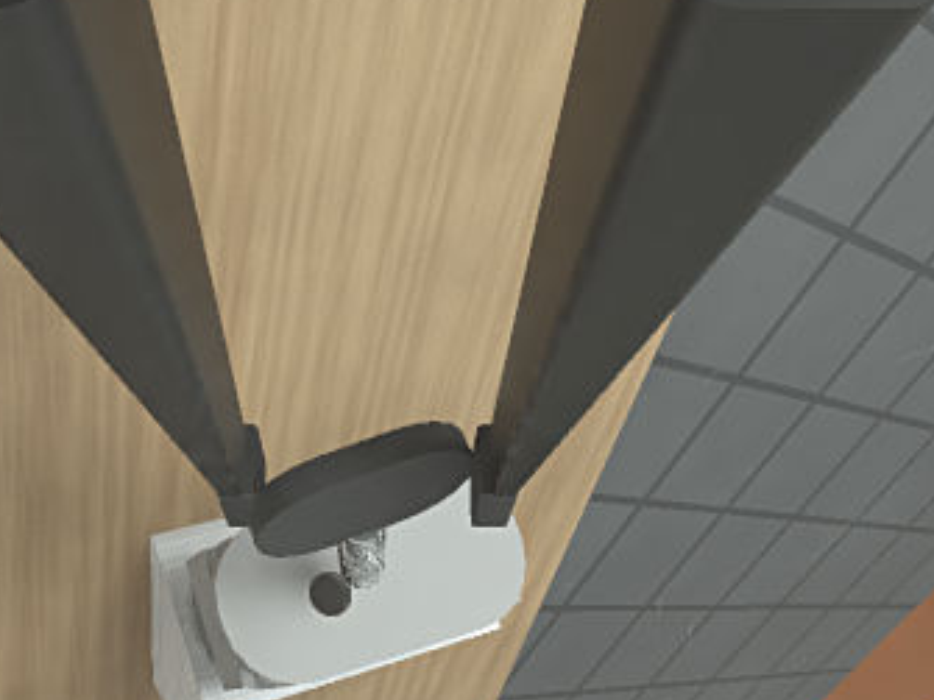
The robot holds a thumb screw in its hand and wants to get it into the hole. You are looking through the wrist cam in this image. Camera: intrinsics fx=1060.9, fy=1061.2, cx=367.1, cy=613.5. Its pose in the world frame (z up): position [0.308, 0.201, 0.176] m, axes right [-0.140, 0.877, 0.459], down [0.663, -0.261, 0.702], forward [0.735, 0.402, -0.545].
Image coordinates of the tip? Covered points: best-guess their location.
(361, 568)

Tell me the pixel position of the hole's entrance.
(330, 594)

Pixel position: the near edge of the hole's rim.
(310, 601)

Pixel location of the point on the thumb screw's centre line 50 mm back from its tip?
(360, 480)

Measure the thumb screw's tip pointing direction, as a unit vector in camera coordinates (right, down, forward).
[0.00, 0.27, 0.96]

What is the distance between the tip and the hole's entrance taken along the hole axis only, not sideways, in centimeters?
1.10 cm

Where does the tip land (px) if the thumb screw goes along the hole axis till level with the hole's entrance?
(343, 575)

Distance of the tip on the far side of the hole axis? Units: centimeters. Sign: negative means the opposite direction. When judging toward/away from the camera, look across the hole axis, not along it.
0.46

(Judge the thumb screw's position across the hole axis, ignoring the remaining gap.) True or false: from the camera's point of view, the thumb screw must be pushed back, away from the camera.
False

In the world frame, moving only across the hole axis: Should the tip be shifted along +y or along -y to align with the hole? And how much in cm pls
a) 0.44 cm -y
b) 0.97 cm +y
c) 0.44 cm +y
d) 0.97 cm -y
a

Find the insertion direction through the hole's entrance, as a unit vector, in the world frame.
[0.80, 0.00, -0.60]

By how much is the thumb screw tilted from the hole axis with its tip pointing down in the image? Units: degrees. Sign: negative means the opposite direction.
17

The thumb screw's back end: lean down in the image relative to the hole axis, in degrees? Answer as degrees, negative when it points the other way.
-17

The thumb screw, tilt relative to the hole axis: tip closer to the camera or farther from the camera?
Farther

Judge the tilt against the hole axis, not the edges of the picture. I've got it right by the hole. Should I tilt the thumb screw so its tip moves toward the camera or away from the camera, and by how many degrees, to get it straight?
Tip toward the camera, 18°

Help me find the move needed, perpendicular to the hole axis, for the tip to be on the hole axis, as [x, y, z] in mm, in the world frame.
[2.0, -4.4, 2.6]
